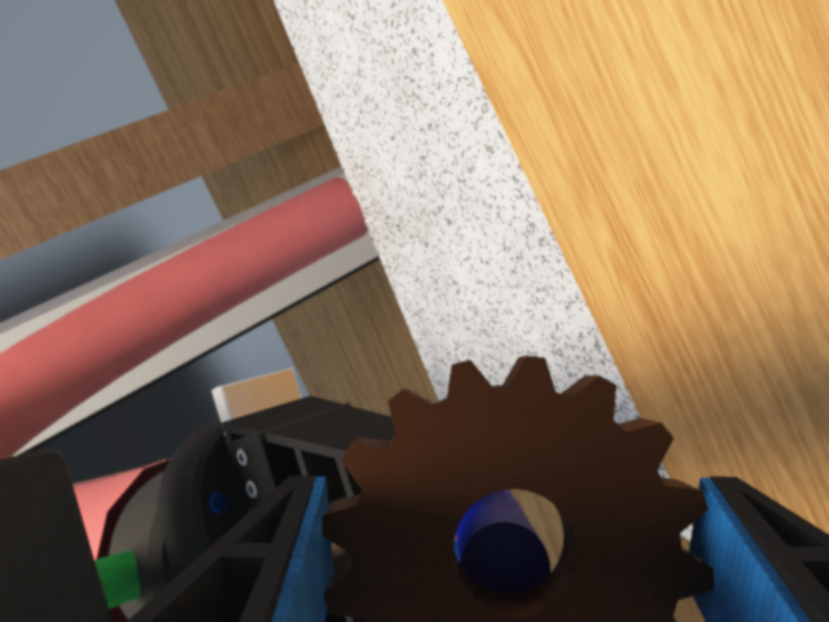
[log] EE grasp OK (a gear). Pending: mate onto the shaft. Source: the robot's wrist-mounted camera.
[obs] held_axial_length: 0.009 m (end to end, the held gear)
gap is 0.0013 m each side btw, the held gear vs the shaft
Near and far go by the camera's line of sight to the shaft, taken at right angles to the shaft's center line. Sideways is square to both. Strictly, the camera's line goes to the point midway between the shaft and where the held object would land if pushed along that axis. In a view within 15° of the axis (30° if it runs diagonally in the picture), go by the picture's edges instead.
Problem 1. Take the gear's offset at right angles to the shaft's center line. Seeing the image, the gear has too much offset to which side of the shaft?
The right
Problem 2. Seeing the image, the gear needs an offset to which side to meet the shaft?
The left
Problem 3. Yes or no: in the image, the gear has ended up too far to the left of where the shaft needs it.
No
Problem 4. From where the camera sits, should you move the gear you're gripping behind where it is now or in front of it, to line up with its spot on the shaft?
Behind
